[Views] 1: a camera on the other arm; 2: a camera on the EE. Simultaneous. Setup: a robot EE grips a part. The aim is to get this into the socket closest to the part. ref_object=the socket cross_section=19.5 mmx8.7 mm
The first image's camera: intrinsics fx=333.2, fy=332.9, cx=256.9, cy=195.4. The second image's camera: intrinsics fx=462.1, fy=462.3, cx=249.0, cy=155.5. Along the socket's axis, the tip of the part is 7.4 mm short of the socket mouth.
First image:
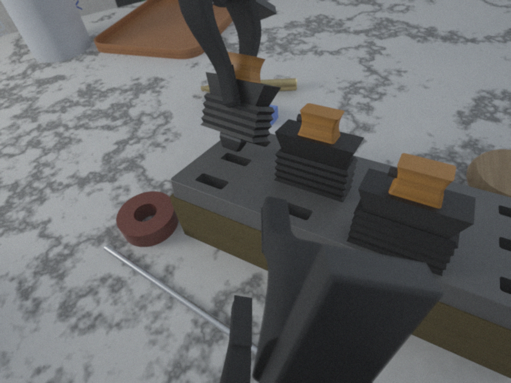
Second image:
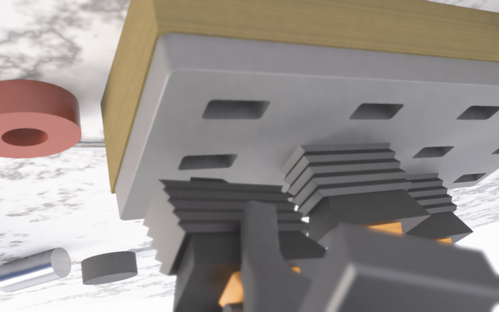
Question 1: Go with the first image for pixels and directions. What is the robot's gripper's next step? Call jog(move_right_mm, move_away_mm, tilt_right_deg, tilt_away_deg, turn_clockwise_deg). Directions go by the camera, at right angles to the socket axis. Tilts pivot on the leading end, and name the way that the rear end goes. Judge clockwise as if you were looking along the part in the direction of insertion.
jog(2.8, -0.8, -12, -17, -8)
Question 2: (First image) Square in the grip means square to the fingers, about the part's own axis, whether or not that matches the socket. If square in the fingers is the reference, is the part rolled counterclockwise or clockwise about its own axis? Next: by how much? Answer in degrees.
8.2° clockwise
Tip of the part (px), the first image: (231, 149)
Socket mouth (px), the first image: (236, 159)
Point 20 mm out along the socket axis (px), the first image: (234, 131)
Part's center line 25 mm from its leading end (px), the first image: (237, 109)
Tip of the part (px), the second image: (205, 183)
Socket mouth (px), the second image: (208, 162)
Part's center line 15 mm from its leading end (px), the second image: (221, 213)
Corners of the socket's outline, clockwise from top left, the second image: (183, 155), (239, 153), (230, 167), (176, 170)
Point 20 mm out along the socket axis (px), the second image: (223, 215)
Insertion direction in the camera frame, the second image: [-0.28, -0.83, 0.48]
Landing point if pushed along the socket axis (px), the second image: (199, 163)
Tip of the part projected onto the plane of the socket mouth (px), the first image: (231, 158)
